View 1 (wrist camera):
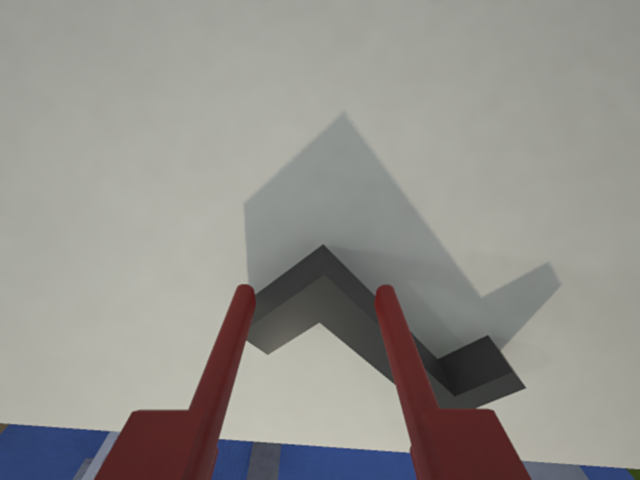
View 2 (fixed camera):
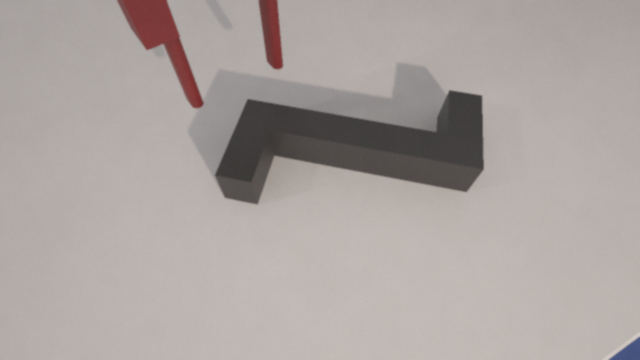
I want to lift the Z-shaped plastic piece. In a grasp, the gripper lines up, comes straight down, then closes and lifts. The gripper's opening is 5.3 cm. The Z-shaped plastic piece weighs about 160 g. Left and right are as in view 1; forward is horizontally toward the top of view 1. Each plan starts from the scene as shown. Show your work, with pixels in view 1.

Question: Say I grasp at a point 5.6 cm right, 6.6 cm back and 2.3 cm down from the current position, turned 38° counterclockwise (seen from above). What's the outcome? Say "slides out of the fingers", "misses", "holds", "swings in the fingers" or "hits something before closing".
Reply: Open fingertips: [368, 367] and [442, 333]
Their height above the table: 2.5 cm
Way in: clear.
The fingers overlap it by 0.5 cm from their tips.
They meet a corner or a slope.
That's too steep for friction to hold.
Answer: slides out of the fingers

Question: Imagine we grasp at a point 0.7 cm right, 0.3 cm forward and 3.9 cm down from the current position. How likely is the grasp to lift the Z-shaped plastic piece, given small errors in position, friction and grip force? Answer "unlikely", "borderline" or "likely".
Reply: Open fingertips: [281, 245] and [375, 245]
Their height above the table: 0.9 cm
Way in: clear.
The fingers overlap it by 2.1 cm from their tips.
They only catch its edge, so the first finger pushes it aside.
Answer: unlikely

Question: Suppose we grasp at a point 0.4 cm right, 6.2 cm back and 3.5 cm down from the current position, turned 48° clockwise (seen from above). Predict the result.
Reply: Open fingertips: [295, 310] and [347, 351]
Their height above the table: 1.3 cm
Way in: a finger hits the Z-shaped plastic piece at [298, 323].
Answer: A finger hits the Z-shaped plastic piece on the way in.
